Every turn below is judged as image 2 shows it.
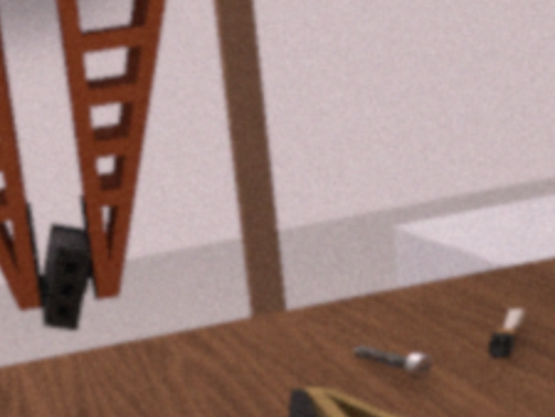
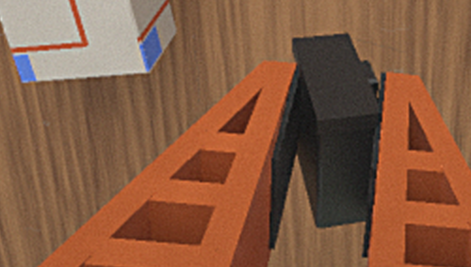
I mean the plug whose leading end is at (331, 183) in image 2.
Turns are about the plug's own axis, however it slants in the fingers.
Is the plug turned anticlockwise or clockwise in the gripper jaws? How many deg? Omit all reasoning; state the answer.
Anticlockwise, 18°
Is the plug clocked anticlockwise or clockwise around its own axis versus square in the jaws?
Anticlockwise
